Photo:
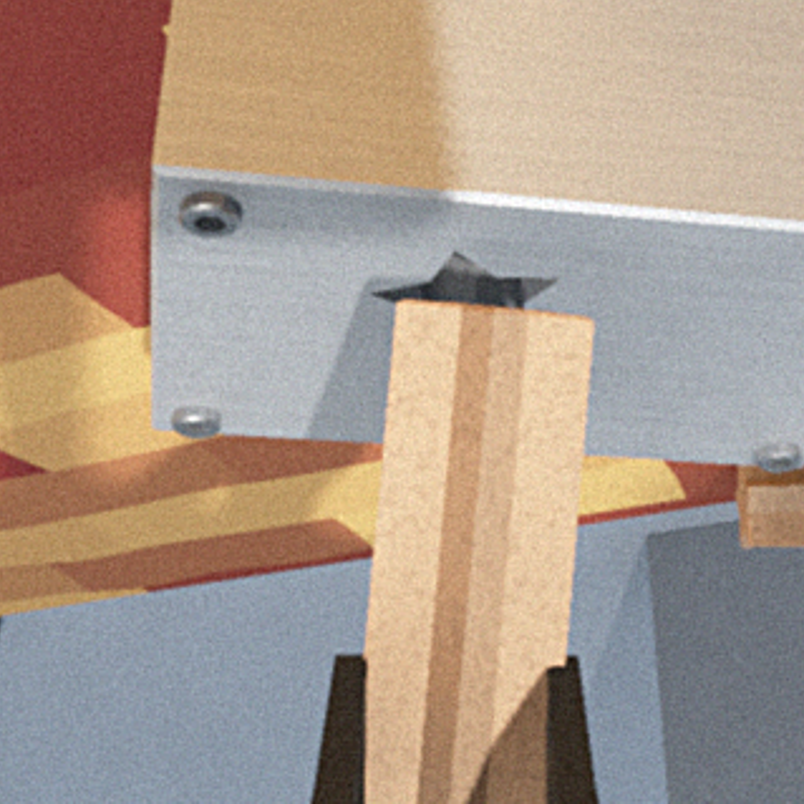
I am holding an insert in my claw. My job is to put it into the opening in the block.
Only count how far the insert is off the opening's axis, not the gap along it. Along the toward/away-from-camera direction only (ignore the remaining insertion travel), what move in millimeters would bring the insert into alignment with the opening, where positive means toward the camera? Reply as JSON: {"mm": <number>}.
{"mm": -16.9}
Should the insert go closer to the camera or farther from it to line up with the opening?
Farther
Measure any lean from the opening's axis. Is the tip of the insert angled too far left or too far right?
Too far right
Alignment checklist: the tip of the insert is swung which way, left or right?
right
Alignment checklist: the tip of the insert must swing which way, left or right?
left
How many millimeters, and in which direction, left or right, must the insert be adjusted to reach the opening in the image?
2.7 mm, left
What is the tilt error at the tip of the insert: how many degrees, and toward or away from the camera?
29° toward the camera
